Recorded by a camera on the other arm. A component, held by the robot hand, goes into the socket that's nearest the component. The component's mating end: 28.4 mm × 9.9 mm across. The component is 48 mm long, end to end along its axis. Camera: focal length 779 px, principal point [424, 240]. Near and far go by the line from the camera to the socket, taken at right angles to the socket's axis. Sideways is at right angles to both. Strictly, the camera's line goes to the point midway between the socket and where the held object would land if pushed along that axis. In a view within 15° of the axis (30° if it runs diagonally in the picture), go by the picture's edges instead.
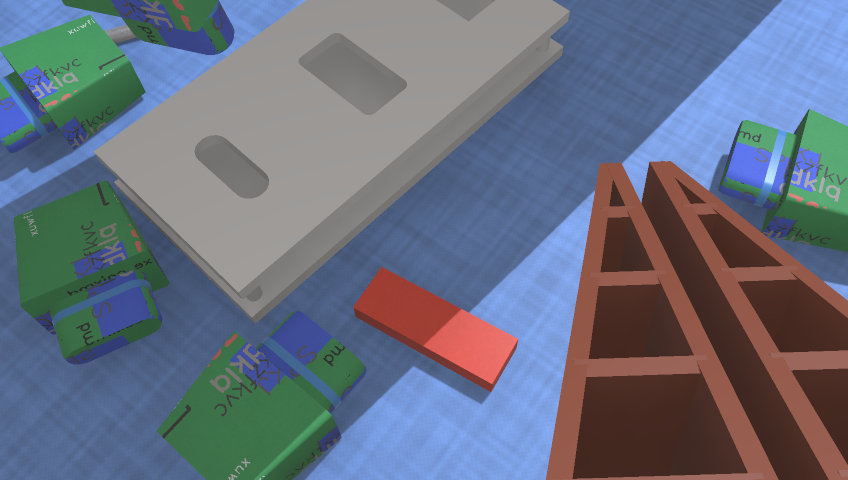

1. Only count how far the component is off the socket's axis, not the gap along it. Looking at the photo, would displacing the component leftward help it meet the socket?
Yes

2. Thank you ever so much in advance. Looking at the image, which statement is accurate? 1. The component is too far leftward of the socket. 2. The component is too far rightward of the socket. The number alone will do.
2

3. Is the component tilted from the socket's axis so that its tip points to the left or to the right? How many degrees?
Right, 8°

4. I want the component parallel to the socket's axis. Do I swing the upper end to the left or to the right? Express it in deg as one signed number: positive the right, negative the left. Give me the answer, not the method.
+8

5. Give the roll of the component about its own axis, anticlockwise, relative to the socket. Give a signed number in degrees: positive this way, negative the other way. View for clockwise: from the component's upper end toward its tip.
+23
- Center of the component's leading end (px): [184, 33]
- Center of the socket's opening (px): [231, 166]
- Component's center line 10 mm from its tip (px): [165, 3]
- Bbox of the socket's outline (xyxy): [194, 135, 269, 198]
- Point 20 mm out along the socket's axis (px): [214, 125]
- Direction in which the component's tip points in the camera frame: [0.16, 0.45, 0.88]
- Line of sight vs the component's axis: 49°
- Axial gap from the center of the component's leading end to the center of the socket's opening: 55.5 mm
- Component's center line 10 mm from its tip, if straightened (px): [171, 2]
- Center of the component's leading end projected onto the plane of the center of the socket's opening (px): [238, 166]
